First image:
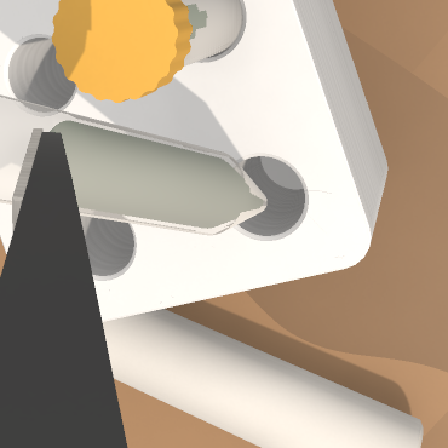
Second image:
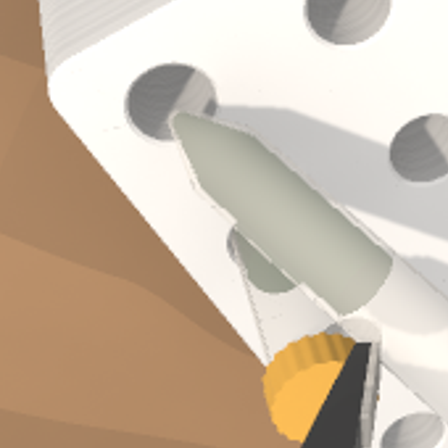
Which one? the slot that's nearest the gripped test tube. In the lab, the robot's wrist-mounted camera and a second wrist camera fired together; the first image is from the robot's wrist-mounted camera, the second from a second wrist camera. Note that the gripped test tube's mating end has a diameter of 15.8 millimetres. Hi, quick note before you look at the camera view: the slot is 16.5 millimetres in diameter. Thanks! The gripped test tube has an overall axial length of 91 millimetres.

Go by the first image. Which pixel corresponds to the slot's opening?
(262, 197)
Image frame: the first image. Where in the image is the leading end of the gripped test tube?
(258, 202)
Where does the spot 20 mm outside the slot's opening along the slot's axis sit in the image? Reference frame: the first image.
(241, 224)
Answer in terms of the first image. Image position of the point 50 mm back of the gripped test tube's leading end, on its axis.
(65, 162)
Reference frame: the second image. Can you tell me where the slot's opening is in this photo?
(173, 105)
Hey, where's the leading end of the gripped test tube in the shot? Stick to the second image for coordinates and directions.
(176, 116)
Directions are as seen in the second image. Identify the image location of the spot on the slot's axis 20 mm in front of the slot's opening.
(188, 160)
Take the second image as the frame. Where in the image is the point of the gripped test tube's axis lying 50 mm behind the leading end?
(362, 283)
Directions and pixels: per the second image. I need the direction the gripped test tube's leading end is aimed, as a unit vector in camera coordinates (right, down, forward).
[-0.72, -0.61, 0.33]
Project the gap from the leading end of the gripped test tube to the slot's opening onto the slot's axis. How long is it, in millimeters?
4 mm
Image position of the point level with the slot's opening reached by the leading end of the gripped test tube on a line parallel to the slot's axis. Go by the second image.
(173, 105)
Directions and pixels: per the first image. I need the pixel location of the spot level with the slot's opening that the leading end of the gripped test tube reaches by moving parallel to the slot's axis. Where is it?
(262, 197)
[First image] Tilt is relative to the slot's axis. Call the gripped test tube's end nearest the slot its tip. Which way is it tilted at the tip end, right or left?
right
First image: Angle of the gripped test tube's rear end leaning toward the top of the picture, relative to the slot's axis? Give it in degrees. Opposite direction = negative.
17
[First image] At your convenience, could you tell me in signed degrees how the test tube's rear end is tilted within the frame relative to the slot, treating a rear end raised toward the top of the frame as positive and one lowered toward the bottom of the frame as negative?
+17°
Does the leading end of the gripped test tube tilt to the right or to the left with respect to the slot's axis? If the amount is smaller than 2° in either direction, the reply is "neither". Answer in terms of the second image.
Left
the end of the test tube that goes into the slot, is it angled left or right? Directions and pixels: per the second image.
left
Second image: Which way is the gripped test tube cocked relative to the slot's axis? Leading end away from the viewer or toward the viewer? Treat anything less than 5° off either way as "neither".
Toward
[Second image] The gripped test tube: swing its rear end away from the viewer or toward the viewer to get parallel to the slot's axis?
Toward
